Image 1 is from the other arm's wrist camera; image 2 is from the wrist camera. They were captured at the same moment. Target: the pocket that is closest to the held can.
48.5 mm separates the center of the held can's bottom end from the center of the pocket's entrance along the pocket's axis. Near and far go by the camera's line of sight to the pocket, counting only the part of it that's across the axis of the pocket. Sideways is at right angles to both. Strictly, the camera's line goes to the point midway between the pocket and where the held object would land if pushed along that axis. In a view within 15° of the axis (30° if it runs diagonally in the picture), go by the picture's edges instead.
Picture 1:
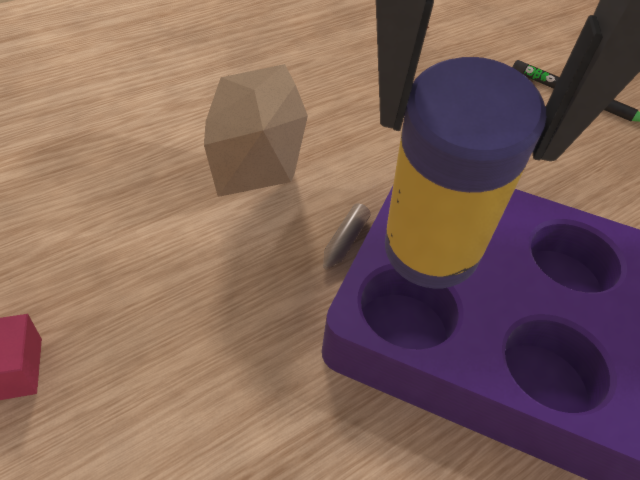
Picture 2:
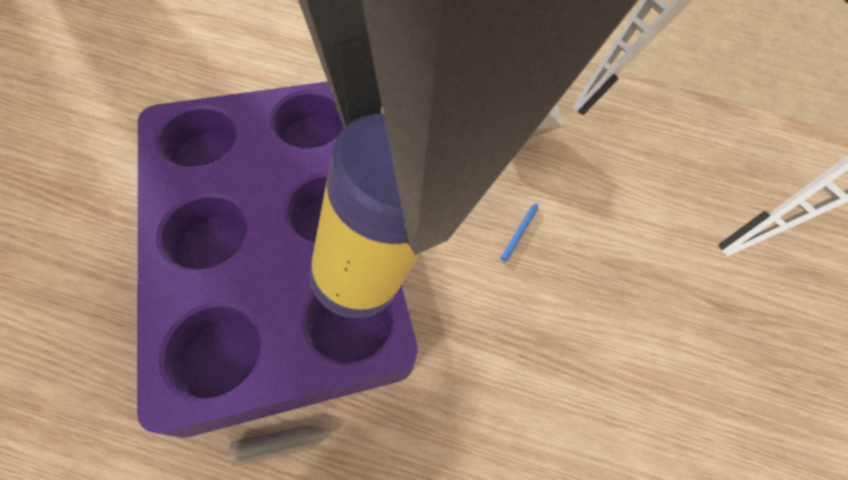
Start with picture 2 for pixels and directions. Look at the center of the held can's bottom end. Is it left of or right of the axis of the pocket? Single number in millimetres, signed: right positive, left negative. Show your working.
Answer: Lower end at [354, 278], pocket at [349, 317]
Gap along the axis ≈ 48.5 mm
Pushed straight in, it lands at [359, 312]
Its miss has a component of 11.2 px right
Scale that way ≈ 1.91 px/mm
Offset = 11.2 / 1.91 = 5.9 mm
So: +5.9

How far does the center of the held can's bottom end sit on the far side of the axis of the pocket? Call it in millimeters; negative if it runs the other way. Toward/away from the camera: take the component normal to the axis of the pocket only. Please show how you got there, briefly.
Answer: Picture 2: lower end at [354, 278], pocket at [349, 317]
Picture 1: lower end at [432, 247], pocket at [410, 304]
Let g be the gap along the axis, d the offset away from picture 2's camera, and s the offset to the right in picture 2
s ≈ 5.9 mm
In picture 2 it looks 16.1 mm out along the axis: 0.31 g + 0.95 d - 0.04 s = 16.1
In picture 1 it looks 24.5 mm out along the axis: 0.6 g - 0.05 d - 0.8 s = 24.5
Solving: g = 48.8 mm, d = 1.3 mm
So: +1.3

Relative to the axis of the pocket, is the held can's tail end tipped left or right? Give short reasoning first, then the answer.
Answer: Lower end at [354, 278]
50 mm back along its center line: [377, 219]
If it were straight, that would be at [345, 223]
The difference has a component of 31.8 px right
At about 2.9 px/mm, that's 31.8 / 2.9 = 11.0 mm
Its tail end leans asin(11.0 / 50) = 13° that way, so its lower end points left
So: right
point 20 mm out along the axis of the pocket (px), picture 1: [418, 278]
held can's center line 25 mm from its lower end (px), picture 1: [442, 214]
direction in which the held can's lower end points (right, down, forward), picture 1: [0.03, 0.50, 0.87]
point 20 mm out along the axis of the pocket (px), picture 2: [346, 305]
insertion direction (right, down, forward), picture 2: [-0.08, 0.45, 0.89]
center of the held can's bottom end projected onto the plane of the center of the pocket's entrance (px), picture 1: [409, 314]
